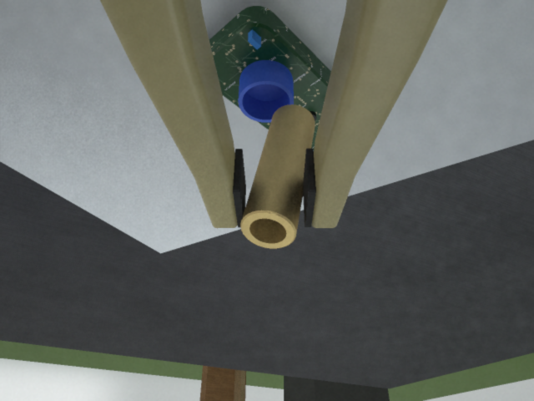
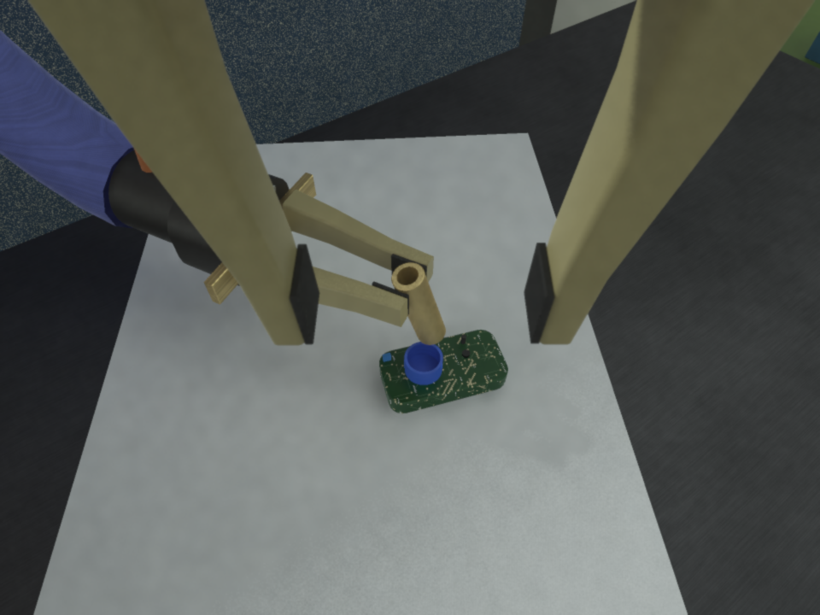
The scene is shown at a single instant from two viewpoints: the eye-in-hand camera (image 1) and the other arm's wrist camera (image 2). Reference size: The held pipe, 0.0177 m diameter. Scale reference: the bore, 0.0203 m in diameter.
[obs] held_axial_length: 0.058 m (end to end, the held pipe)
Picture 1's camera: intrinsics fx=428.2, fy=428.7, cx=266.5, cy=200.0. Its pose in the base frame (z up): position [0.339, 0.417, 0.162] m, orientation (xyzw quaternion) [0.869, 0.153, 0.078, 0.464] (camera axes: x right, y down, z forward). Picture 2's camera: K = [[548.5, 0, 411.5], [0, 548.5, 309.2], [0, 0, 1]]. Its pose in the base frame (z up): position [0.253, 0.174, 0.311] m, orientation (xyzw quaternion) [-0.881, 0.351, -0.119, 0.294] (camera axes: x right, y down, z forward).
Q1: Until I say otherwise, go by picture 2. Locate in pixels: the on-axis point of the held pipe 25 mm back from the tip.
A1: (422, 310)

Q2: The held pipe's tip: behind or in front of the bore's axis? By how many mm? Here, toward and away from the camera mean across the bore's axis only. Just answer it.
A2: behind, 10.5 mm

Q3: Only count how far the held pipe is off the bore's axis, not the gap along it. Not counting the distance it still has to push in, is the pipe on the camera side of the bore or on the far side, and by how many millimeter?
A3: On the far side, 10.5 mm.

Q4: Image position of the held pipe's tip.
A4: (431, 331)

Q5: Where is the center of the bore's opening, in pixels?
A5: (423, 357)

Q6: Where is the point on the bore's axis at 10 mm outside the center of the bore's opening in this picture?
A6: (424, 348)

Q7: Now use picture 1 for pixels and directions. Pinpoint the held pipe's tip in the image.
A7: (293, 123)

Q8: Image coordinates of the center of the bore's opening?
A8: (266, 102)

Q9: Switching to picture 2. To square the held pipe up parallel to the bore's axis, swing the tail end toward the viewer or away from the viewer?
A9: away

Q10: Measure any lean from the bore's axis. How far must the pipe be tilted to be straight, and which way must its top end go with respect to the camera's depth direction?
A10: 5 degrees, top end away from the camera

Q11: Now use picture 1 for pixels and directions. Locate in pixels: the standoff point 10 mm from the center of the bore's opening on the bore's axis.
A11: (265, 120)

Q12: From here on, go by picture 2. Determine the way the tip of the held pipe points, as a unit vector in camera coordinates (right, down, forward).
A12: [0.24, 0.53, 0.82]

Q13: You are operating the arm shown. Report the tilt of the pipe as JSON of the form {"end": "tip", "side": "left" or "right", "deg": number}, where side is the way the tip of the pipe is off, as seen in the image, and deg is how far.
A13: {"end": "tip", "side": "right", "deg": 14}

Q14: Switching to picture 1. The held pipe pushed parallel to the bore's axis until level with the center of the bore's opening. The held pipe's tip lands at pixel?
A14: (292, 101)

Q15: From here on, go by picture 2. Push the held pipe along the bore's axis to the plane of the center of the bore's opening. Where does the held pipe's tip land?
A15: (430, 343)

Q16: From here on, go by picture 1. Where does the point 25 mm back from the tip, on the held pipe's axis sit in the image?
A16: (284, 162)

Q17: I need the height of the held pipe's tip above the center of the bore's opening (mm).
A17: 12.5 mm

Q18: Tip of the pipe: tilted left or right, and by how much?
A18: Right by 10°
